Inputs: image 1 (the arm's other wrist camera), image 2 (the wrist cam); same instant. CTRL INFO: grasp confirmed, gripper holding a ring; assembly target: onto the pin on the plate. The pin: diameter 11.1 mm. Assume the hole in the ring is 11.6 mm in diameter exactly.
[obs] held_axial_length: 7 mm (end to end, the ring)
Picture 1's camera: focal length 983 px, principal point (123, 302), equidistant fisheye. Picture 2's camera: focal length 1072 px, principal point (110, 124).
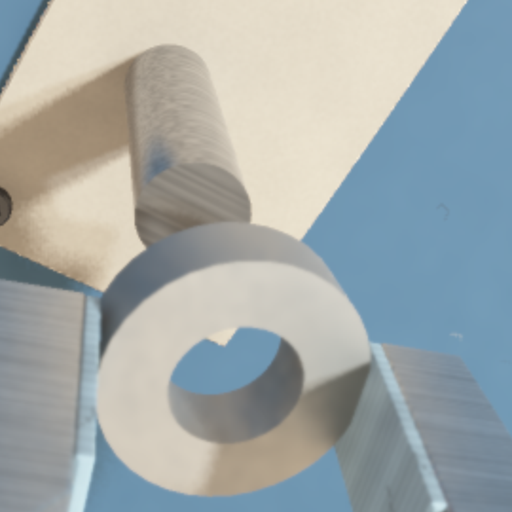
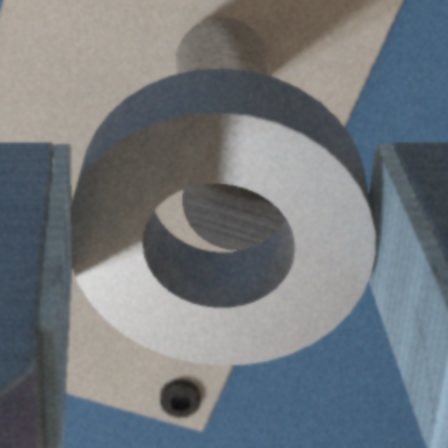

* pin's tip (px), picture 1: (193, 216)
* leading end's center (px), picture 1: (218, 340)
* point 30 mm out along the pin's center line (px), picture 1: (230, 420)
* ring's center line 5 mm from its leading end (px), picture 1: (230, 371)
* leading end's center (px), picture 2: (221, 194)
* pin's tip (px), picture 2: (241, 199)
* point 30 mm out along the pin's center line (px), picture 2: (274, 413)
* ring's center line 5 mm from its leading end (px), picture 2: (219, 229)
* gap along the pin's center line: 11 mm
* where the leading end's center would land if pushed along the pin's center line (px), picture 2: (214, 137)
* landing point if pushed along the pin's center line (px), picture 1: (206, 277)
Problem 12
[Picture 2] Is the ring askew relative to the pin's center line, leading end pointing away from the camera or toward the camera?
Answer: toward
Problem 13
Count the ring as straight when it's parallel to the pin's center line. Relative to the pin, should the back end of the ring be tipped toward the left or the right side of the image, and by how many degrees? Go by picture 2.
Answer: Toward the right side, 5 degrees
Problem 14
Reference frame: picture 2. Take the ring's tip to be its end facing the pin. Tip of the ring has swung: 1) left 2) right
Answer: 2
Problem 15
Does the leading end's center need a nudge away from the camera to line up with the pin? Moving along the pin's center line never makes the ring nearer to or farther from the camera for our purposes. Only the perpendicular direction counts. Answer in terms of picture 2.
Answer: yes
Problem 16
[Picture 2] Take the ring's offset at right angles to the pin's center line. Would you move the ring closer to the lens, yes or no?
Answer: No
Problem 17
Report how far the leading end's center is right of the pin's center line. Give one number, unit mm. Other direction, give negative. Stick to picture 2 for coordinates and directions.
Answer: -2
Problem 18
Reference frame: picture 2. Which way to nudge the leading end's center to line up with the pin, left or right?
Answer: right
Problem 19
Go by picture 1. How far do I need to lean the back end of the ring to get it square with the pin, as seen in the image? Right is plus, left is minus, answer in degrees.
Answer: -6°
